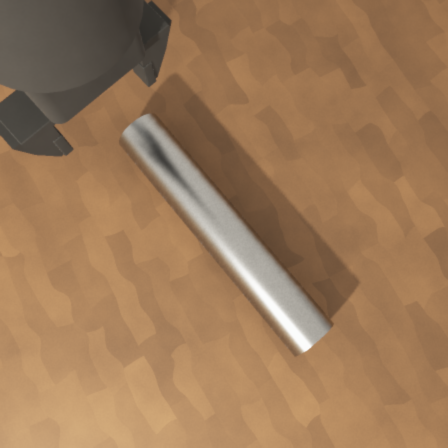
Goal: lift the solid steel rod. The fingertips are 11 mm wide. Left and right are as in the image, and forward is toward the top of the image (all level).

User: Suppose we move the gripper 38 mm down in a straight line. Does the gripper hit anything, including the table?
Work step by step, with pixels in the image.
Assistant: Path of the gripper's tip: (104, 109) to (117, 134)
Height above the table: 64 mm to 26 mm
Nothing is in the way.
Answer: No.
